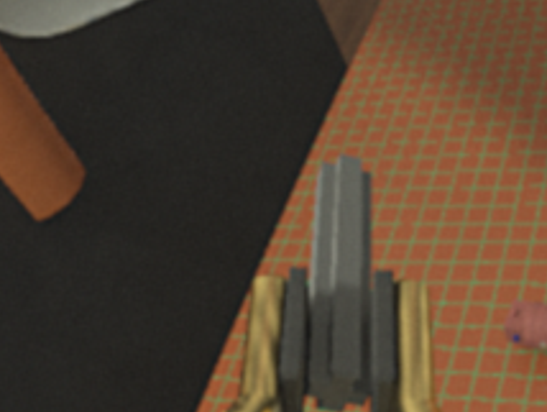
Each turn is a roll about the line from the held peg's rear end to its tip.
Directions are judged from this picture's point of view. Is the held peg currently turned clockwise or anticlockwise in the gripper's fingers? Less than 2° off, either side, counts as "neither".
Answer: Clockwise
